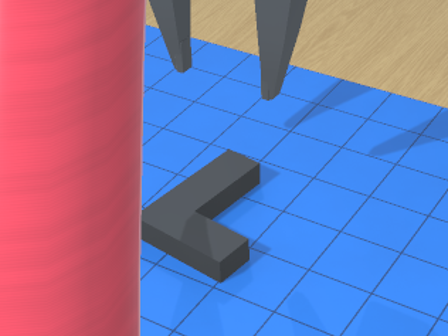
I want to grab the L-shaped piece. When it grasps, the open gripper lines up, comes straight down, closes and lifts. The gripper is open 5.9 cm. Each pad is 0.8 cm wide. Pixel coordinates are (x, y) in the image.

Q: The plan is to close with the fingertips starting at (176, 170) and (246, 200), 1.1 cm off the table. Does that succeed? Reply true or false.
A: true
